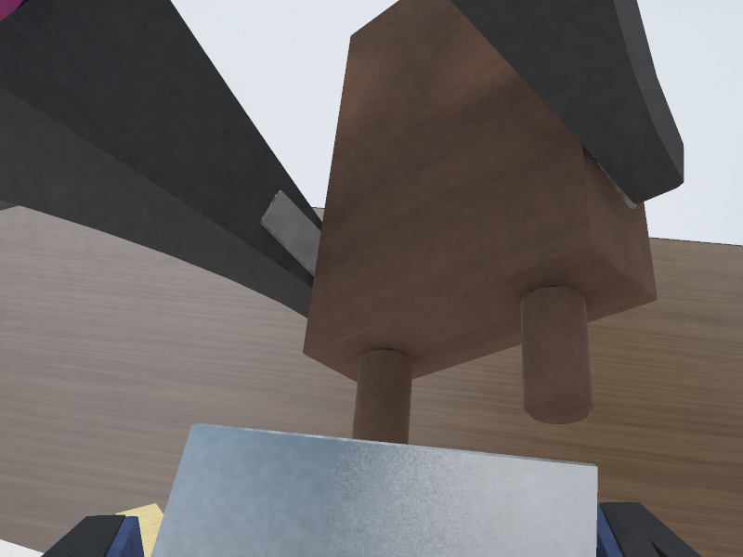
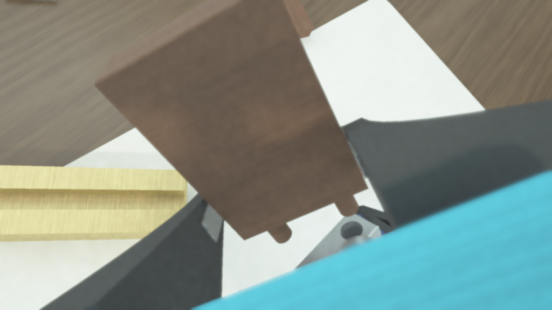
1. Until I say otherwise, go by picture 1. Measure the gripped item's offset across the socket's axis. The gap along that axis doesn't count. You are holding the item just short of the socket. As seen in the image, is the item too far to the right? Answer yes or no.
Yes
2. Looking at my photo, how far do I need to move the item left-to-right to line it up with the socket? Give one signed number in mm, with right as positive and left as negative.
-6.7 mm
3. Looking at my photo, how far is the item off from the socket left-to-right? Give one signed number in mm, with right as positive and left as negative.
+6.7 mm
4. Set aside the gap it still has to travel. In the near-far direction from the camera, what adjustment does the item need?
Move it nearer the camera.
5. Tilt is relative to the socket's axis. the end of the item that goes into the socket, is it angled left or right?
right
